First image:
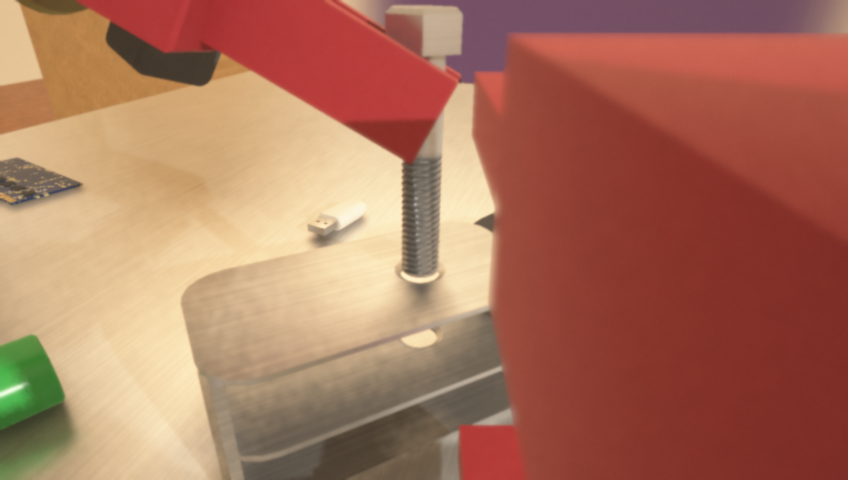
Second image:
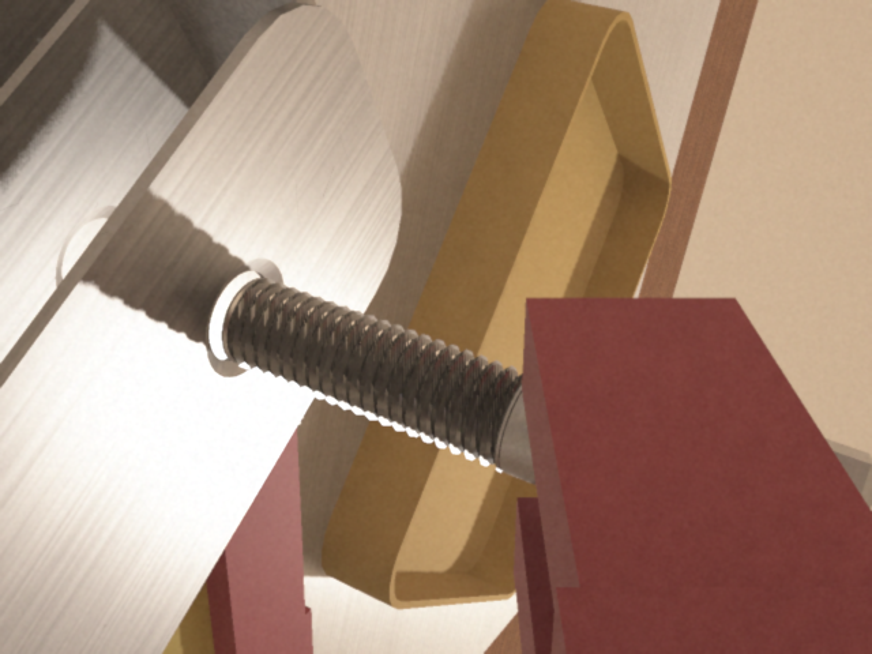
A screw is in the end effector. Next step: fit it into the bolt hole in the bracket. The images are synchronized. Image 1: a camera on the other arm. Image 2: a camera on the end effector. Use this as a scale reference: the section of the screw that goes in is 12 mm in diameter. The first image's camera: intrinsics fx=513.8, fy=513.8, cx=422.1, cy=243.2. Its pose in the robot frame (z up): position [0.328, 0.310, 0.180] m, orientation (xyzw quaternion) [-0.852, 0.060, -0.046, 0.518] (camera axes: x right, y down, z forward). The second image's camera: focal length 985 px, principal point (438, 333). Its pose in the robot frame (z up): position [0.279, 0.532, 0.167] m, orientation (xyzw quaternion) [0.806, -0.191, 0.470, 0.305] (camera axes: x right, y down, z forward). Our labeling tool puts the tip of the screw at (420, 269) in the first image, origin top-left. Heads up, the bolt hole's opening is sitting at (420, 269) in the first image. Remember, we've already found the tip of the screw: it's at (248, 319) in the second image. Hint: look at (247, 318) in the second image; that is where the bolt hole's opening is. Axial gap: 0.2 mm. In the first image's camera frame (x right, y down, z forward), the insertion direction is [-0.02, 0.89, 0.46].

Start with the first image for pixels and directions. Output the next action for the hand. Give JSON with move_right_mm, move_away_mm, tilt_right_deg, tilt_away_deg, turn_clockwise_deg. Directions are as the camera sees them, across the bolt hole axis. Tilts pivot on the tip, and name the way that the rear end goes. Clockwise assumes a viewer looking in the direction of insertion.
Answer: {"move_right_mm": 0.0, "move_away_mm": 0.1, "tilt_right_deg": 0, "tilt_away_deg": 0, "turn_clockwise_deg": 0}
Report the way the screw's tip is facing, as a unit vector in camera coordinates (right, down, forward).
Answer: [-0.02, 0.89, 0.46]
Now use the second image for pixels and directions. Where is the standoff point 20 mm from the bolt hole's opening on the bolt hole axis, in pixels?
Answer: (379, 369)
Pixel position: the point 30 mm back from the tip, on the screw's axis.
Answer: (453, 398)
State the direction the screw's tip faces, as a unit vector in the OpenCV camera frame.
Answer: [-0.87, -0.31, 0.37]
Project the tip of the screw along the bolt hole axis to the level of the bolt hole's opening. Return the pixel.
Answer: (247, 319)
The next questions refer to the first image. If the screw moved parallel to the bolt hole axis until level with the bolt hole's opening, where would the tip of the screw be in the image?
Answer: (420, 269)
